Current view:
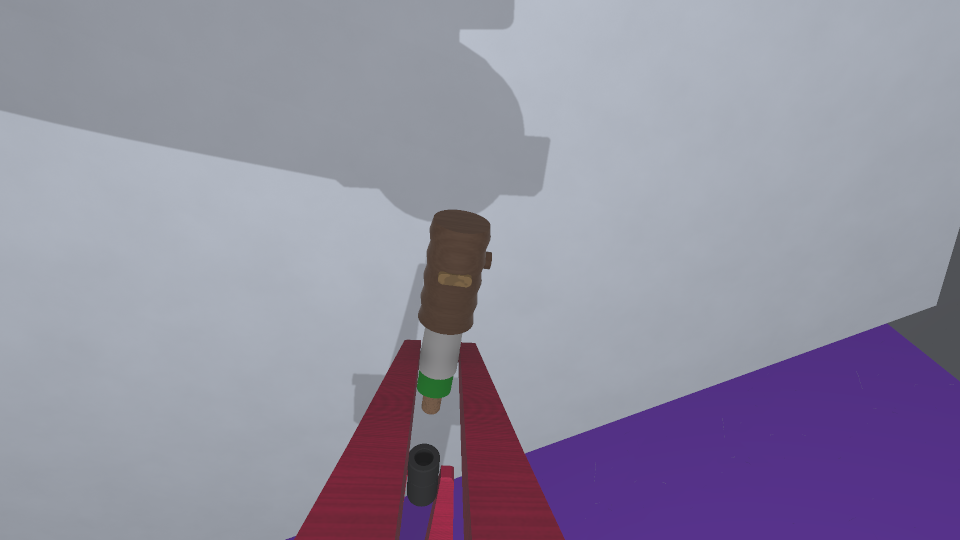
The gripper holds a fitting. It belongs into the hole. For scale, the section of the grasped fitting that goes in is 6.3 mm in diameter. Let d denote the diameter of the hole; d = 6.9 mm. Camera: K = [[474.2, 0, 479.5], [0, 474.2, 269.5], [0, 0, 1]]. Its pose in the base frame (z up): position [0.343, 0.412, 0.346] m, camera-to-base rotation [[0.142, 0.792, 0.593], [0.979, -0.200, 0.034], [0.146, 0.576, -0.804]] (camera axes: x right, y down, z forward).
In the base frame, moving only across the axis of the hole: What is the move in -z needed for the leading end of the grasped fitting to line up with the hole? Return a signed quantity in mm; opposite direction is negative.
-0.9
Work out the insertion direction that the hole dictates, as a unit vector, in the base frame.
[0.97, -0.24, 0.00]
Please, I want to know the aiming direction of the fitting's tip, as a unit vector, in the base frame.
[0.94, -0.33, 0.09]
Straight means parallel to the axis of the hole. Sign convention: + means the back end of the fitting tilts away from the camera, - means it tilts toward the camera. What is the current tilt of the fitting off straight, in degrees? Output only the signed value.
+6
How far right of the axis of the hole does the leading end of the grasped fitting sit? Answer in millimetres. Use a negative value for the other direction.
1.3
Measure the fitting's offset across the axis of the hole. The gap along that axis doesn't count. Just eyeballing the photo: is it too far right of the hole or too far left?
It's too far right.
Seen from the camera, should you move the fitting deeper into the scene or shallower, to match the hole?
Shallower
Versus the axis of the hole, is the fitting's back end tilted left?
no
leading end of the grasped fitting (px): (430, 407)
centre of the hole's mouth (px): (424, 456)
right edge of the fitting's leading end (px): (439, 408)
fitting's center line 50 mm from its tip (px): (452, 281)
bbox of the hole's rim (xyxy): [414, 448, 433, 465]
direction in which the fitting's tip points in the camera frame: [-0.17, 0.86, 0.47]
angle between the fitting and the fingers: 78°
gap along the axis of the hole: 26.5 mm
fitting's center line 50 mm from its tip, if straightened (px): (437, 290)
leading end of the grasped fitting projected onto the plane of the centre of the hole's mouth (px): (427, 454)
